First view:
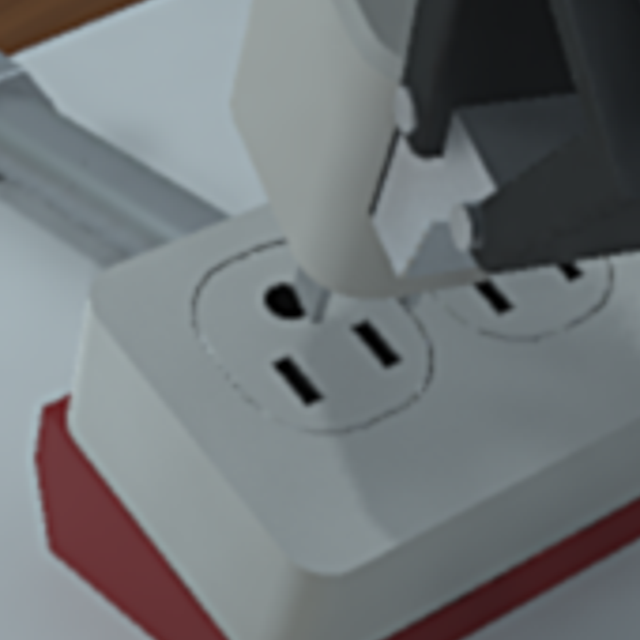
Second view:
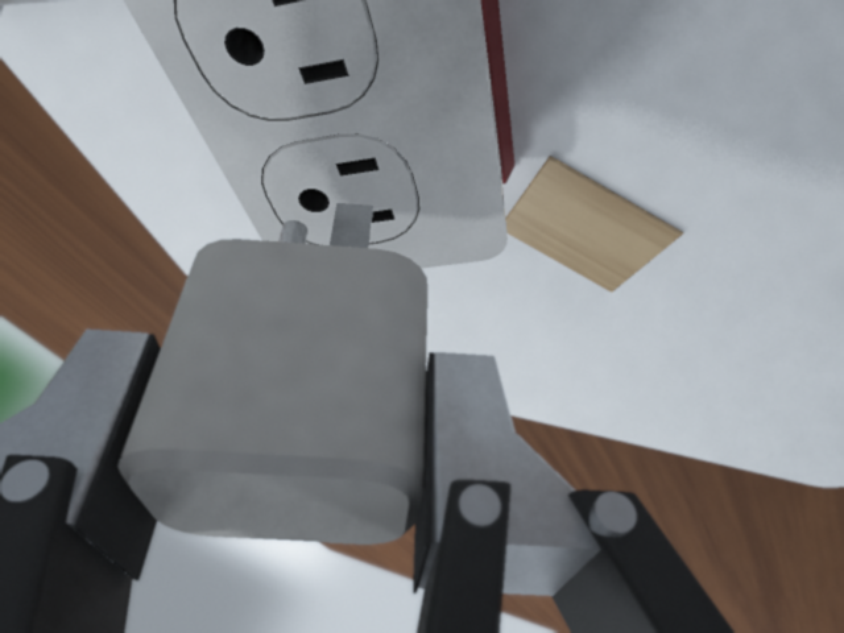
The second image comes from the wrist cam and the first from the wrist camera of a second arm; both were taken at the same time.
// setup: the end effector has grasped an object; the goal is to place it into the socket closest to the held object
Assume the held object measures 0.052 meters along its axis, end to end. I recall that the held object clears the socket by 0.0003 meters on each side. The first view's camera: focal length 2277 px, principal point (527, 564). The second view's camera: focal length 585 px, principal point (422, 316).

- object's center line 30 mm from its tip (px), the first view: (392, 96)
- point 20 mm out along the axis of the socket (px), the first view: (345, 231)
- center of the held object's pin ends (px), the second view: (327, 230)
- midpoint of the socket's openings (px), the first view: (314, 333)
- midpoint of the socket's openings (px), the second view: (341, 196)
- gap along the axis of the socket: 11.6 mm
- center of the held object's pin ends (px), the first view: (340, 266)
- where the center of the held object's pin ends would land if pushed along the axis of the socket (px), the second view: (335, 189)
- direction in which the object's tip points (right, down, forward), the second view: [0.02, -0.78, 0.62]
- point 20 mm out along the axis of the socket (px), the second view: (329, 270)
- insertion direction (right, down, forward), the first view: [-0.26, 0.54, 0.80]
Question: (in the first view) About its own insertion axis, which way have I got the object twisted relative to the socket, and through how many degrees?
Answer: Clockwise, through 16 degrees.
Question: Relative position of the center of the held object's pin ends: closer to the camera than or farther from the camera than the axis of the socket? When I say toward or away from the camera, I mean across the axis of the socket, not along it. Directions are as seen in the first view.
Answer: farther
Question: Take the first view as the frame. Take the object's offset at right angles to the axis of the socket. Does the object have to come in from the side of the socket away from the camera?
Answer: Yes
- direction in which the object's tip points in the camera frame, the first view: [-0.26, 0.54, 0.80]
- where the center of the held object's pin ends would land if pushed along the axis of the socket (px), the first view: (322, 324)
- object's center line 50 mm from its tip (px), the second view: (279, 494)
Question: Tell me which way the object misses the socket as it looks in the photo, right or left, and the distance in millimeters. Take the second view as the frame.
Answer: Left, 1.6 millimeters
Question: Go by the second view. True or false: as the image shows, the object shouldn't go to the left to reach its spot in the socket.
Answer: True
